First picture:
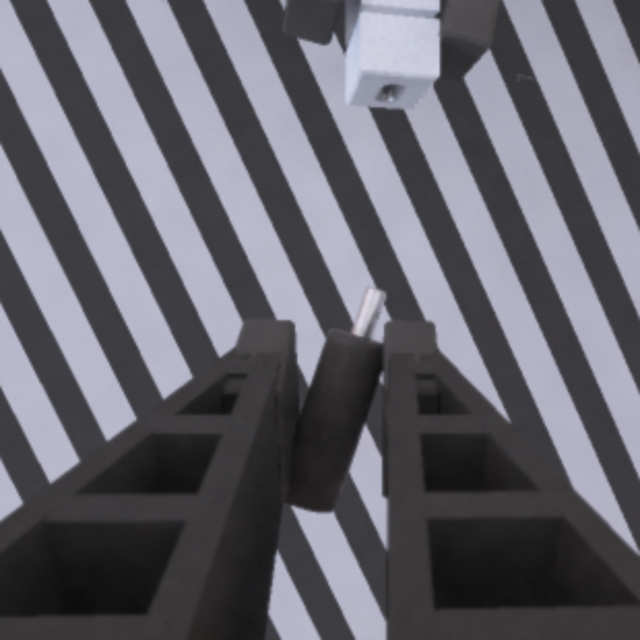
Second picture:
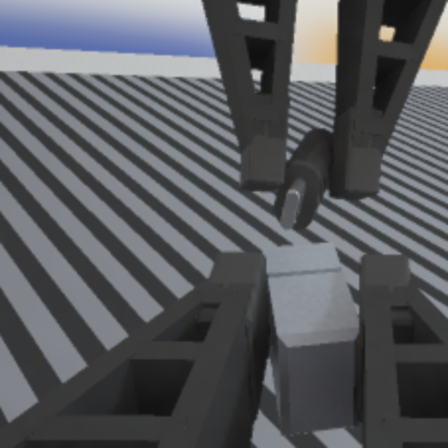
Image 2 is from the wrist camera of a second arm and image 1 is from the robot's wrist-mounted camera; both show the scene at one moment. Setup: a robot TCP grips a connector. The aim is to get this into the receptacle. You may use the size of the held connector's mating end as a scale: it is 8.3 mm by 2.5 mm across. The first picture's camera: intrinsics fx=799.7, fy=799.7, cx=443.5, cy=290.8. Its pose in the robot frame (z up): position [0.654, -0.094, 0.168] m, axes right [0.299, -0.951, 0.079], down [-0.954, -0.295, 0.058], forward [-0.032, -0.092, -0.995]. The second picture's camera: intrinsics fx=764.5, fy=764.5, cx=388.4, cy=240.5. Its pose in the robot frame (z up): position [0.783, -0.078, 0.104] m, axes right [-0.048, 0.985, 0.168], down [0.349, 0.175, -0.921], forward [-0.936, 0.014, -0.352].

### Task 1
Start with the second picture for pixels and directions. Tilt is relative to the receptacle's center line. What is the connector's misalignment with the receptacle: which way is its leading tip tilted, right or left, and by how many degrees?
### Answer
Left, 17 degrees
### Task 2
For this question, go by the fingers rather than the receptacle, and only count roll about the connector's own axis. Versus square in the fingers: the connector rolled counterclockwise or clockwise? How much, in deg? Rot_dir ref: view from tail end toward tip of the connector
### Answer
4° counterclockwise
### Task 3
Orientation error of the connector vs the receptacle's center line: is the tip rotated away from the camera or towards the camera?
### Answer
towards
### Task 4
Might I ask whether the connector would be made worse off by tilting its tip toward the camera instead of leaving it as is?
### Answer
Yes
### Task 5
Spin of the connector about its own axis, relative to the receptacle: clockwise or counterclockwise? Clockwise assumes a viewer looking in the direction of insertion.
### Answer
counterclockwise
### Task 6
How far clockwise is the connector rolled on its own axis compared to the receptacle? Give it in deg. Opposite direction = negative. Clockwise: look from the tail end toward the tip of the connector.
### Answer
-14
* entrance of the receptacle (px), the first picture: (389, 93)
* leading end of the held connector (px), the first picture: (377, 289)
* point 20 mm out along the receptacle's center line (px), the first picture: (389, 234)
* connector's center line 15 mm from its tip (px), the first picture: (342, 392)
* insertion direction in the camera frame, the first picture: [0.00, -1.00, 0.04]
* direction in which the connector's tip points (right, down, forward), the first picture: [0.31, -0.95, 0.05]
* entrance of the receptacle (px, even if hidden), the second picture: (299, 289)
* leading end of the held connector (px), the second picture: (289, 210)
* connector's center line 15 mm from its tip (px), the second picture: (304, 182)
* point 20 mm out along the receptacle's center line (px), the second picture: (285, 230)
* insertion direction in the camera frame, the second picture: [0.22, 0.47, -0.85]
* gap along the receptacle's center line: 27.8 mm
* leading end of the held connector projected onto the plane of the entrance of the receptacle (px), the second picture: (309, 289)
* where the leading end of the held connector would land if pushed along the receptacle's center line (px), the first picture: (378, 92)
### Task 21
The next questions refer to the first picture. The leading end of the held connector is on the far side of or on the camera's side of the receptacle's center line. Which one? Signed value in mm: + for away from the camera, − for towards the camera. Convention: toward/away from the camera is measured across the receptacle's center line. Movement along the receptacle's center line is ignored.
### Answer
-0.2
